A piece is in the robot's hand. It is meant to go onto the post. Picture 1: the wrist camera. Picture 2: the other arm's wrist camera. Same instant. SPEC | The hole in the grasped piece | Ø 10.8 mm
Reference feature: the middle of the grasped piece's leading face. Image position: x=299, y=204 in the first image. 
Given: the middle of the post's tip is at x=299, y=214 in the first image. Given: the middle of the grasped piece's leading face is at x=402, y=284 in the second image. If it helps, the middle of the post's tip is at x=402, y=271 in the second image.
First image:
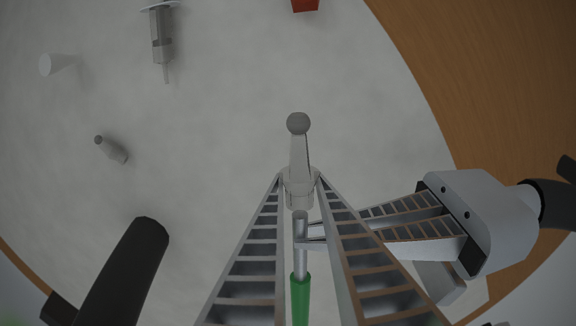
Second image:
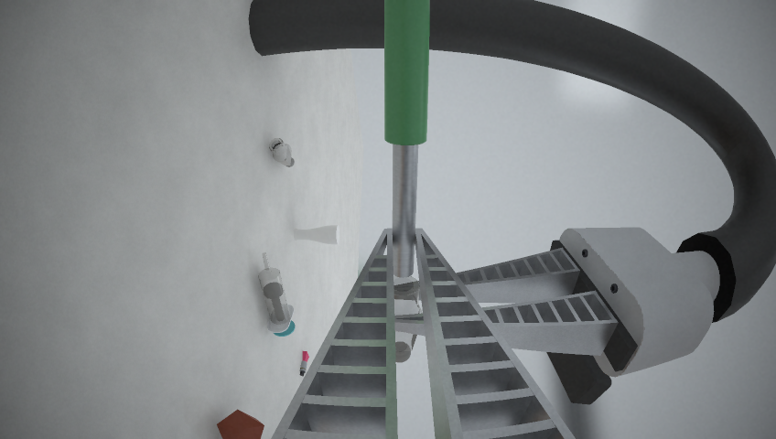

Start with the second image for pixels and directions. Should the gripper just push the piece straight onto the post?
Yes. It's lined up and straight, so push it straight on.
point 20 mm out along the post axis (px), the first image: x=299, y=186
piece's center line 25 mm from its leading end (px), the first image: x=299, y=166
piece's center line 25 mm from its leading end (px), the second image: x=401, y=322
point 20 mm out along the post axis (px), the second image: x=401, y=303
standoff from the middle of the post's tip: 7.6 mm
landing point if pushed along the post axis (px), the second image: x=402, y=271
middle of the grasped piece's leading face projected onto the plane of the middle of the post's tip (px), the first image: x=299, y=214
